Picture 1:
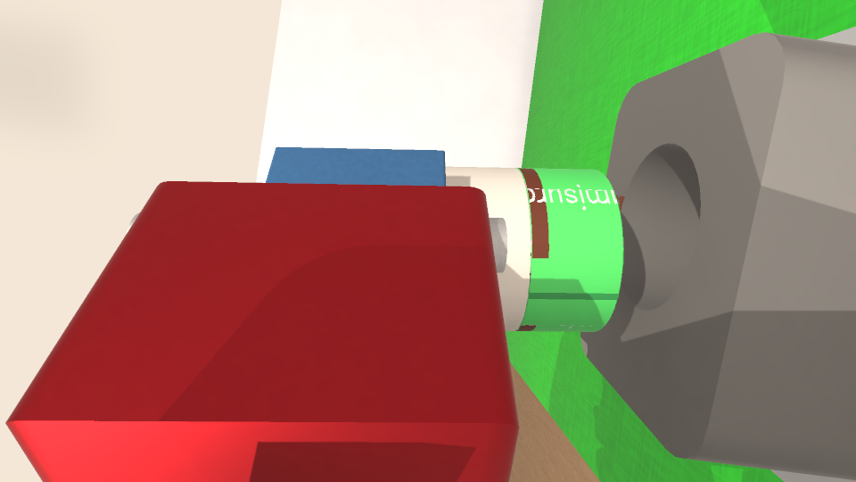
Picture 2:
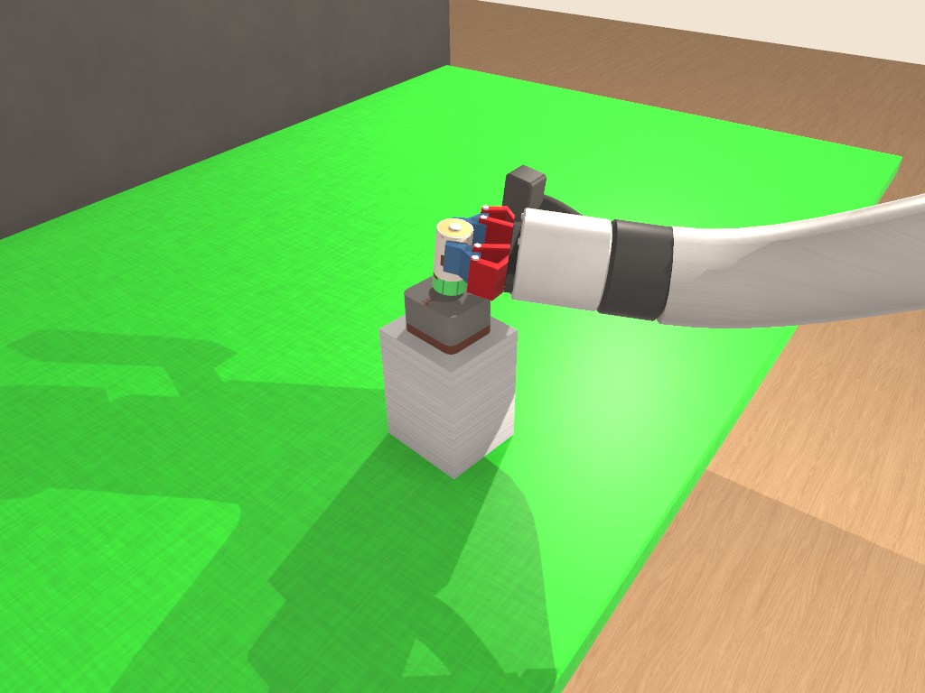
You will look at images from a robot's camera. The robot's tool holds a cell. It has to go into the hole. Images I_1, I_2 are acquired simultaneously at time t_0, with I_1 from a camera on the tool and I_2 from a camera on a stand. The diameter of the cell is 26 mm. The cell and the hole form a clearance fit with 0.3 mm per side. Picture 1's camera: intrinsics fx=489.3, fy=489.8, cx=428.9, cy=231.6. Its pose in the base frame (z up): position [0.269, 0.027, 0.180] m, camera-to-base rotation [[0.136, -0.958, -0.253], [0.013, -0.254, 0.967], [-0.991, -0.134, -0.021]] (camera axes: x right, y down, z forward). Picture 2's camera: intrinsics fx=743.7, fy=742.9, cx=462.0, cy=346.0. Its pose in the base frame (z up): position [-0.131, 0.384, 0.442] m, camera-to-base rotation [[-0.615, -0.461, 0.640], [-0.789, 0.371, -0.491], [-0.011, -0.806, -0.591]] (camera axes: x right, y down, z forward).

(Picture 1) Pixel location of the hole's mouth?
(651, 227)
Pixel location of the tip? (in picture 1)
(591, 250)
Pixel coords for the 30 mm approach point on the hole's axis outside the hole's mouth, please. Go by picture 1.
(465, 201)
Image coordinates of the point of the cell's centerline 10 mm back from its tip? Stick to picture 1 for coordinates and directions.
(530, 249)
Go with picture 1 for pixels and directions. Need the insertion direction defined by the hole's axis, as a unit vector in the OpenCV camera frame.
[0.99, 0.13, 0.02]
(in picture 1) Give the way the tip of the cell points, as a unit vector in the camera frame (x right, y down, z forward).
[1.00, 0.02, 0.03]
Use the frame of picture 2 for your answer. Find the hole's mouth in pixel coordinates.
(446, 292)
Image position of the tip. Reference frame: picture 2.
(449, 285)
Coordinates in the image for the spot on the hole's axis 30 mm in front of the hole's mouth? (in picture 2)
(445, 257)
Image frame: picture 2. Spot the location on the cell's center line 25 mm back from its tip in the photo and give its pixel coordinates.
(452, 257)
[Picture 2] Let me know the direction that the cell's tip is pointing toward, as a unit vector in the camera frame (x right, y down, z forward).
[-0.09, 0.76, 0.64]
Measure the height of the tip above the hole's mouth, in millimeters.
8.5 mm
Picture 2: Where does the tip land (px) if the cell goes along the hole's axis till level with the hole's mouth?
(449, 295)
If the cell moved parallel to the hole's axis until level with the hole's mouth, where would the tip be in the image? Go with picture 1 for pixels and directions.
(643, 257)
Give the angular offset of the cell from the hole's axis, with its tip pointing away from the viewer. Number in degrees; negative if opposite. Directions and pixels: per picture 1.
0.6
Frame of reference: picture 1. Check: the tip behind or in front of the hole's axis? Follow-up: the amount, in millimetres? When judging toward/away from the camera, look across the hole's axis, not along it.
behind, 1.2 mm
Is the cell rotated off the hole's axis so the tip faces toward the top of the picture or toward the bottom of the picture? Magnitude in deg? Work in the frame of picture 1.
up, 6.8 deg
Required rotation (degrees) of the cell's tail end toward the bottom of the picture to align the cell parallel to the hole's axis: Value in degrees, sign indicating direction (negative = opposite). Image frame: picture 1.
-6.8
